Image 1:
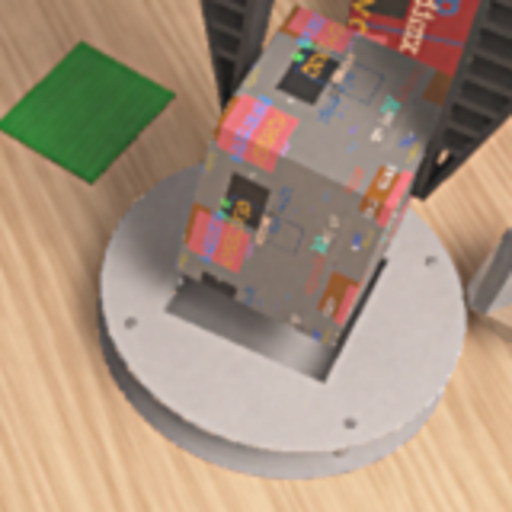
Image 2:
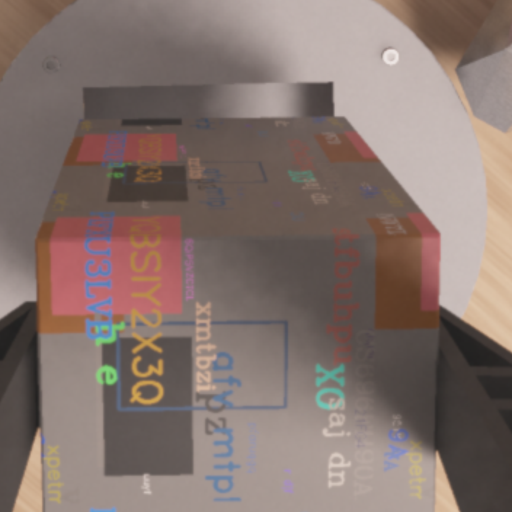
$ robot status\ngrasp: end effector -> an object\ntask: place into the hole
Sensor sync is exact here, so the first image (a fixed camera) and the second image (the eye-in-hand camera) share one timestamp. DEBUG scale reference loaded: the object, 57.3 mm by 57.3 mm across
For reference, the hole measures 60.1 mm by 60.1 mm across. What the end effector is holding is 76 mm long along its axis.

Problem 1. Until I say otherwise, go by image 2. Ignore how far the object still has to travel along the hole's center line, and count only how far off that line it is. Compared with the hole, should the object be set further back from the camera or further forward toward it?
Further forward

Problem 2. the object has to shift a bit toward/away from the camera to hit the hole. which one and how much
toward, 1.5 mm

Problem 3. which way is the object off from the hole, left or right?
right

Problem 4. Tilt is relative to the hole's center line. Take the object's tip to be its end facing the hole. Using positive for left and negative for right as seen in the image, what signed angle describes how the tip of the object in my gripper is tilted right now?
3°

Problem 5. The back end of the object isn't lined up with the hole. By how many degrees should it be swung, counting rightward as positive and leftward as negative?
-3°
